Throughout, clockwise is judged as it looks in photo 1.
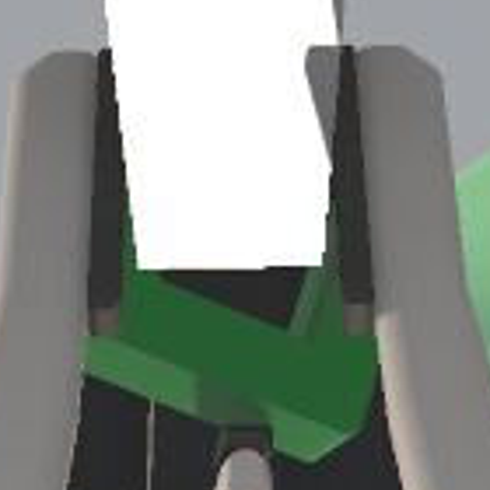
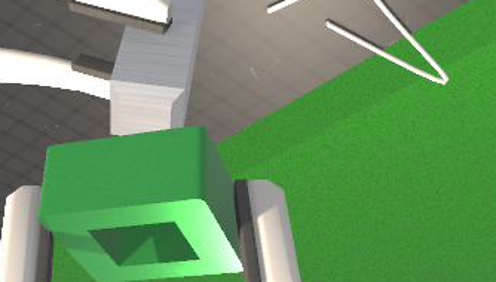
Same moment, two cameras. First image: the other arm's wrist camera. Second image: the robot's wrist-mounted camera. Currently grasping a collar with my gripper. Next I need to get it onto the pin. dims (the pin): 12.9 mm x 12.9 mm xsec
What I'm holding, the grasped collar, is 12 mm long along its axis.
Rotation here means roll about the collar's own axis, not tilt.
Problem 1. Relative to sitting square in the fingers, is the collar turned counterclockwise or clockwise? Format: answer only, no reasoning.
clockwise
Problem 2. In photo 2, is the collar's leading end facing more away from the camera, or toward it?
away
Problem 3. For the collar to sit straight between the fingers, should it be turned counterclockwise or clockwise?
counterclockwise
